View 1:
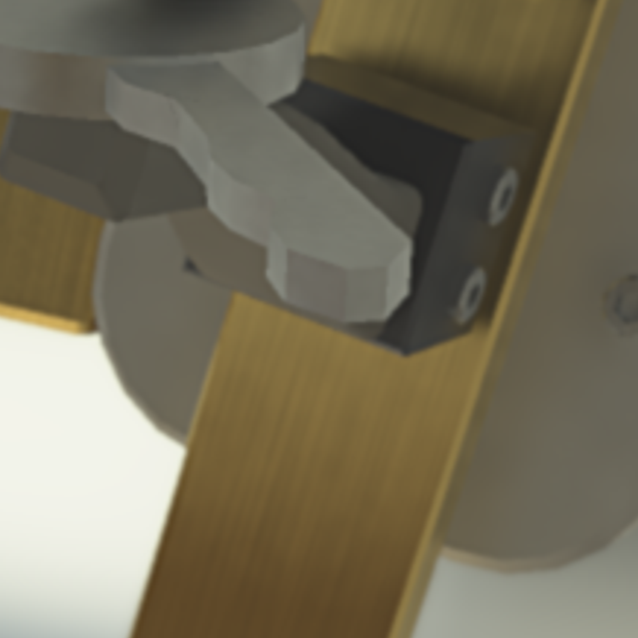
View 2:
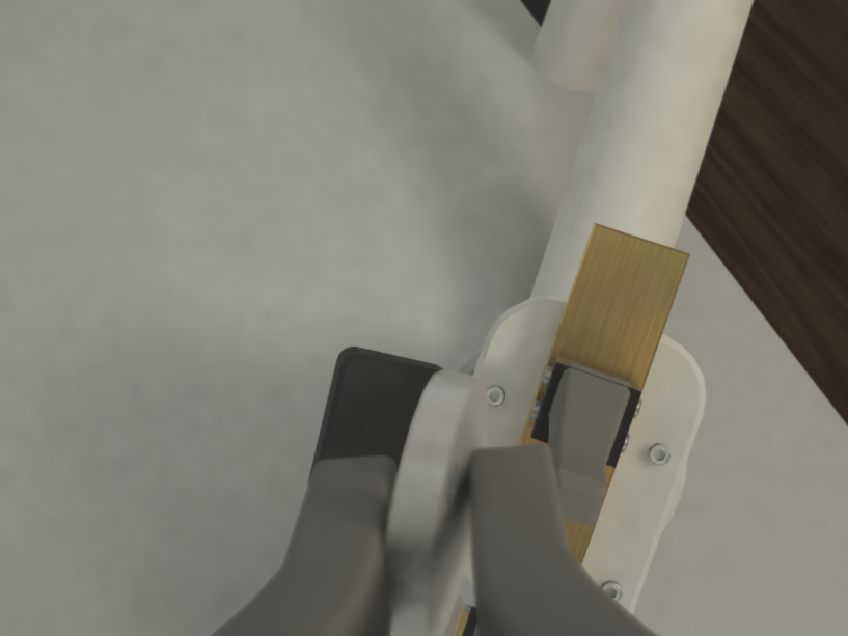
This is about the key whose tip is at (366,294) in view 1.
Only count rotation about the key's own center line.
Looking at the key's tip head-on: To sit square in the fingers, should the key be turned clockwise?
yes
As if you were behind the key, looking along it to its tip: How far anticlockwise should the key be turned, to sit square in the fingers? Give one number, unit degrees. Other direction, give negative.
15.7
